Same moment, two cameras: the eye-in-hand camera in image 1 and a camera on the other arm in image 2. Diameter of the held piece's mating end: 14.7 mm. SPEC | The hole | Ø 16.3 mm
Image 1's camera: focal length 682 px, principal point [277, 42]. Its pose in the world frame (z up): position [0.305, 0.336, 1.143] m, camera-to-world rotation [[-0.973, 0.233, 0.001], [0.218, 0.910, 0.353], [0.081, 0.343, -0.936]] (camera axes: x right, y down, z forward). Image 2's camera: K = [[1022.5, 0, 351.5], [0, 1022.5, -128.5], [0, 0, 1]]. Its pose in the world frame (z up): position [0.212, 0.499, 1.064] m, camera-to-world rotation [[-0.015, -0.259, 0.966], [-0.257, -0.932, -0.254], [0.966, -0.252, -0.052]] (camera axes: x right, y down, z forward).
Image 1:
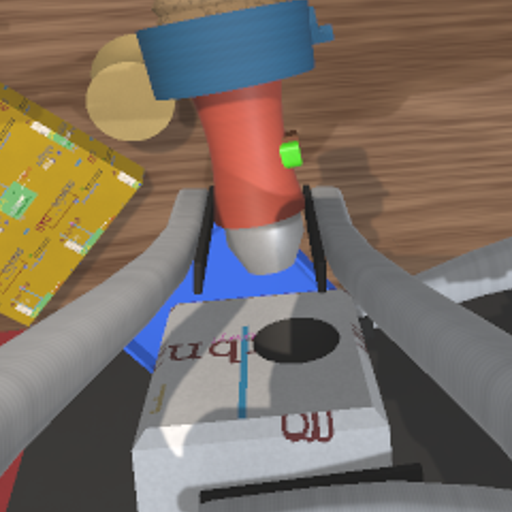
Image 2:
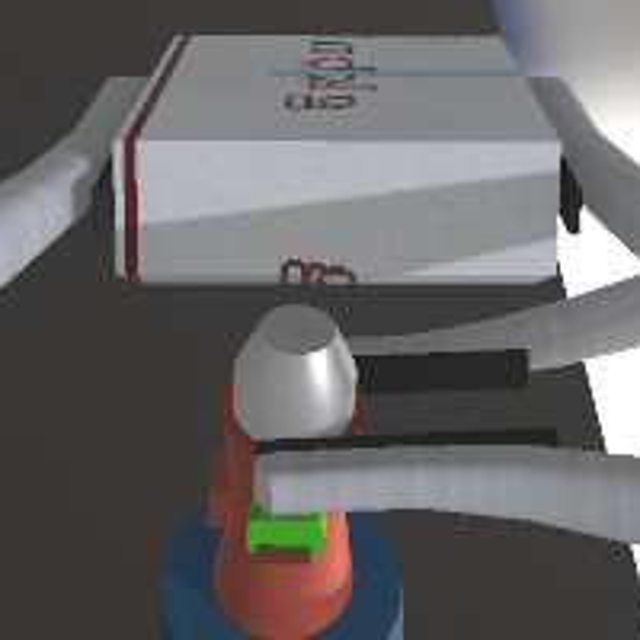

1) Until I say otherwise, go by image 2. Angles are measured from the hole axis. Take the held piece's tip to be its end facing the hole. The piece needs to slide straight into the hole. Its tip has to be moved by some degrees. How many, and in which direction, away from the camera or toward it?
6 degrees, away from the camera.
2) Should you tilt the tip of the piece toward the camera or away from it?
away
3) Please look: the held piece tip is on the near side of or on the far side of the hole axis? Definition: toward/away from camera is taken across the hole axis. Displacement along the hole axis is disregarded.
Far side
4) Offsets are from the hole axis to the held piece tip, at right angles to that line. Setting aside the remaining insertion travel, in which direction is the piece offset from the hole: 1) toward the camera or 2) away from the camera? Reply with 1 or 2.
2
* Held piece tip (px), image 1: [271, 264]
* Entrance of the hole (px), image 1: [296, 339]
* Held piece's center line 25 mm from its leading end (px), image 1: [245, 135]
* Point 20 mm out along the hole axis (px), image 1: [287, 235]
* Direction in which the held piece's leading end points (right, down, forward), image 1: [0.19, 0.98, 0.04]
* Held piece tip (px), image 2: [298, 328]
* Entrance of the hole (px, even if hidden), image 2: [324, 235]
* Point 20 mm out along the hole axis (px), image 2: [323, 399]
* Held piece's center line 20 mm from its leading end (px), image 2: [289, 471]
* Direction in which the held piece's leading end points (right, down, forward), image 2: [0.06, -0.97, -0.21]
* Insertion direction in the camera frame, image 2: [0.01, -0.99, -0.11]
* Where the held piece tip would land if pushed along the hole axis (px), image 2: [298, 221]
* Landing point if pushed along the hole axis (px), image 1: [277, 332]
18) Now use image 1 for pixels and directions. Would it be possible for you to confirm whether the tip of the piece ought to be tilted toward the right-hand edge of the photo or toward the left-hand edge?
It ought to be tilted toward the left-hand edge.
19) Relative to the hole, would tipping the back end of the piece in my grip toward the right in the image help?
Yes
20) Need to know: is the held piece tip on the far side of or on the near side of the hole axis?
Far side
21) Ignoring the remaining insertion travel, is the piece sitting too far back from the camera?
Yes.
